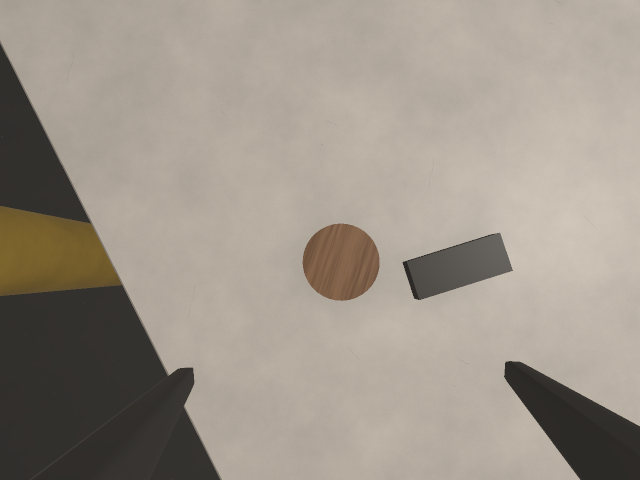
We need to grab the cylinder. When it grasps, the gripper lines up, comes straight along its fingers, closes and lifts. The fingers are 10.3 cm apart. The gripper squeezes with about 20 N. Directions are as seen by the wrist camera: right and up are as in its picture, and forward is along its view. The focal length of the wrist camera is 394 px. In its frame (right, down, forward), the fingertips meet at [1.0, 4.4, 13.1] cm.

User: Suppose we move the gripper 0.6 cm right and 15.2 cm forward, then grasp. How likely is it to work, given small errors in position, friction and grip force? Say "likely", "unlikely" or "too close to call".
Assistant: unlikely
